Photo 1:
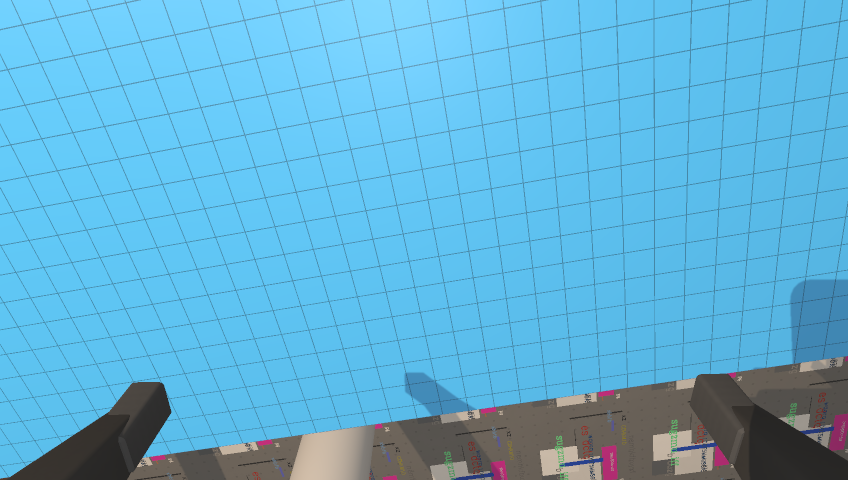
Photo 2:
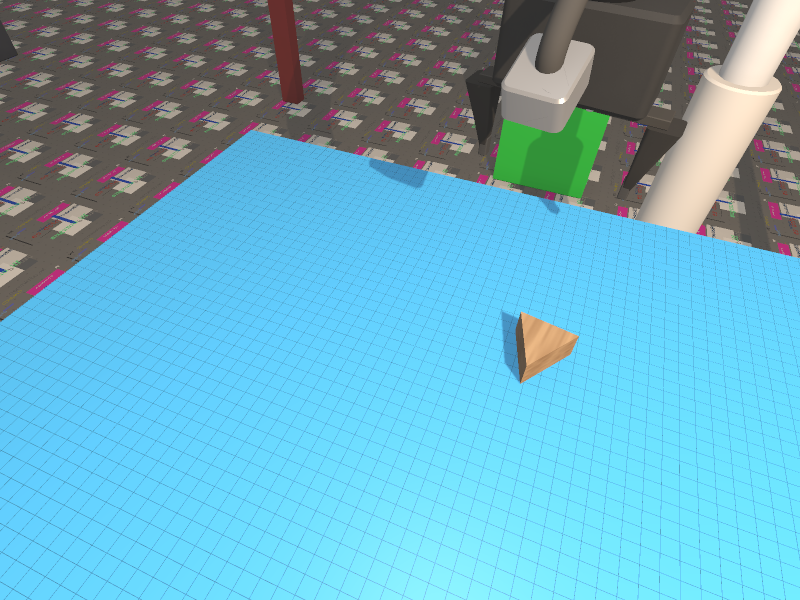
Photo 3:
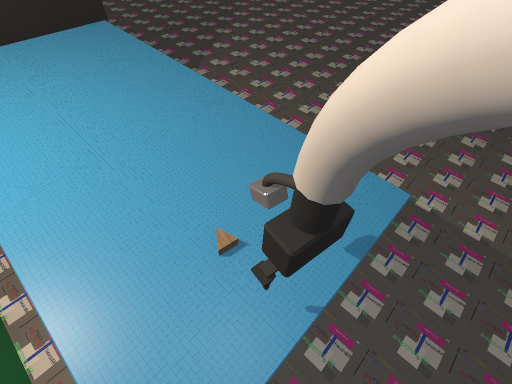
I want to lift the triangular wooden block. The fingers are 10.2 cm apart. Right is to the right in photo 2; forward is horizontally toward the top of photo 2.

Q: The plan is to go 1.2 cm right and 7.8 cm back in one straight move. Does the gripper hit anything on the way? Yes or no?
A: No
